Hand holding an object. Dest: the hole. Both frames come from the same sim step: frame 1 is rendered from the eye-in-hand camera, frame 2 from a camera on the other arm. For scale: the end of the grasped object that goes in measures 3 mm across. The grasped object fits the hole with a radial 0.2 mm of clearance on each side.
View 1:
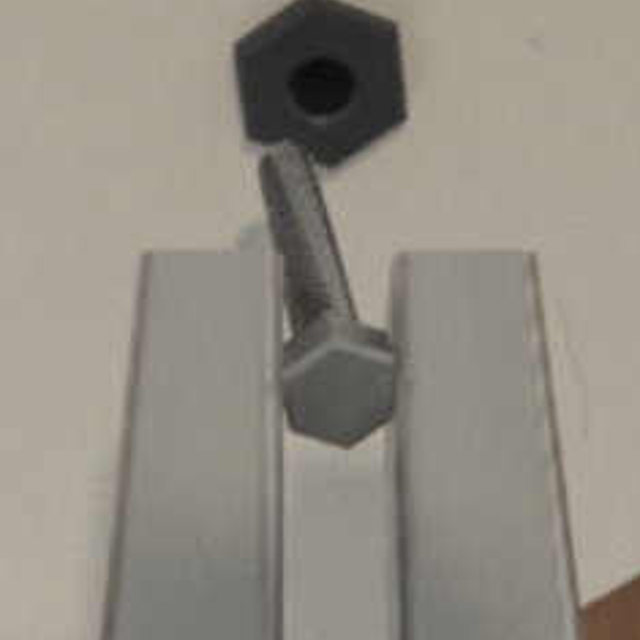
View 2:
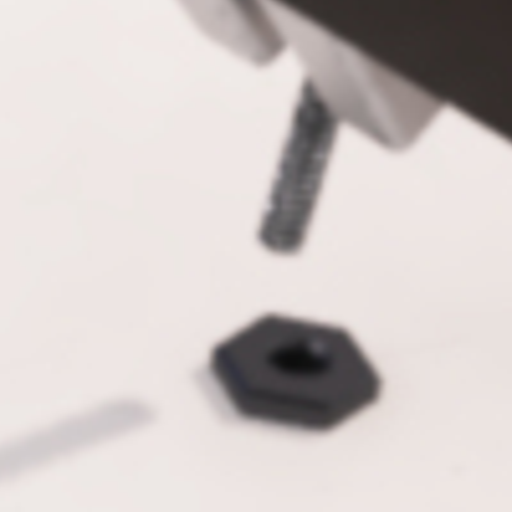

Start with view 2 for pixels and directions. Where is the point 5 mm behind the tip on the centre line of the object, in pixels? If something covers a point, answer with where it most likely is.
(301, 171)
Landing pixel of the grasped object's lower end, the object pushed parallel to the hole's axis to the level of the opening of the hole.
(262, 344)
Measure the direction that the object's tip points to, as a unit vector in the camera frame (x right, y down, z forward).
[-0.24, 0.79, 0.57]
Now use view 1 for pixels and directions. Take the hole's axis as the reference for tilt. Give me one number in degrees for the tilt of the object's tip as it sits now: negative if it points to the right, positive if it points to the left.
+4°
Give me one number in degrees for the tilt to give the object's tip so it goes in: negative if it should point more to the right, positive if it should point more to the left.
-4°
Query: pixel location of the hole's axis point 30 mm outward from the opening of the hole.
(351, 404)
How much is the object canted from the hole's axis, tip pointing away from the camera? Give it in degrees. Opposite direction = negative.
4
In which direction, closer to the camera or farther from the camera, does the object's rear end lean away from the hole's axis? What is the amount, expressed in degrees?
closer, 4°
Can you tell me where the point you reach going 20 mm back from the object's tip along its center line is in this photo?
(330, 350)
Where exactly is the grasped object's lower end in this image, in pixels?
(285, 167)
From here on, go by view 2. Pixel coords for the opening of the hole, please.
(298, 356)
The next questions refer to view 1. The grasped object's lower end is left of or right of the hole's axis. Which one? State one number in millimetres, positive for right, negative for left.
-2.2
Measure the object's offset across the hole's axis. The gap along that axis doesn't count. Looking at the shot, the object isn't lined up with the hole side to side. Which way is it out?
Left
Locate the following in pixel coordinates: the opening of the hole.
(322, 91)
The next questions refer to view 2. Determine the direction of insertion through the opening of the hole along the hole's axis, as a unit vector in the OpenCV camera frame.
[-0.13, 0.80, 0.59]
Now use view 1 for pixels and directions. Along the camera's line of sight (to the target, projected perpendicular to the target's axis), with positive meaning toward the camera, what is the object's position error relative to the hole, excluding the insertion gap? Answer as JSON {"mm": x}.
{"mm": -0.7}
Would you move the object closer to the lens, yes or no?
Yes
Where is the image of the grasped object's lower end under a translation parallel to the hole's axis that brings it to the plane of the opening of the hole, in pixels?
(282, 106)
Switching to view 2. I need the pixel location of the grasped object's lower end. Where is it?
(279, 243)
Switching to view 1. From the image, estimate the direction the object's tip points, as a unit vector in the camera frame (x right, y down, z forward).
[-0.09, -0.45, 0.89]
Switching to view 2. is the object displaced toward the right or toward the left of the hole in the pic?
toward the left
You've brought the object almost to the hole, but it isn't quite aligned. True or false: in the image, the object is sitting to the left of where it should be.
True
